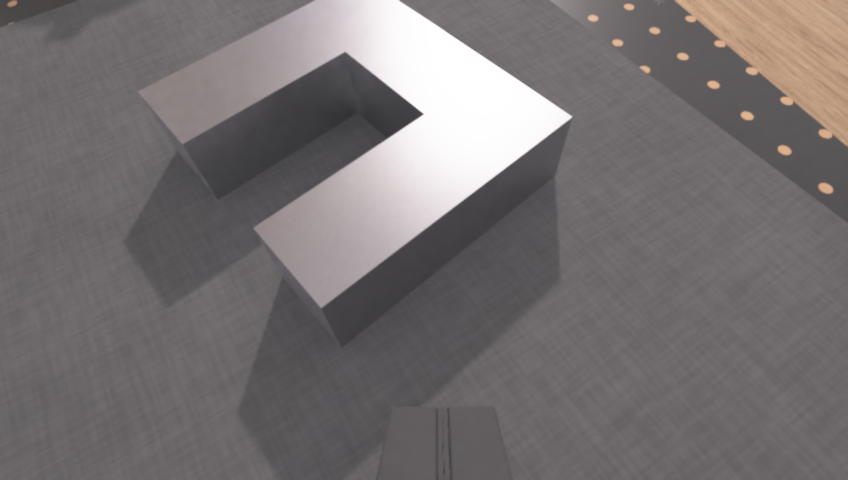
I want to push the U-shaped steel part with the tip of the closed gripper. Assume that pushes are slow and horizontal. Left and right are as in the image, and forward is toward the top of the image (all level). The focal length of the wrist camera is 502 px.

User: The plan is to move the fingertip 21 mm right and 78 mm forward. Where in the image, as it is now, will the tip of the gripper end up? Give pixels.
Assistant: (509, 159)

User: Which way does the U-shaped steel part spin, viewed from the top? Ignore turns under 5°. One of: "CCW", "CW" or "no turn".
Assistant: CCW
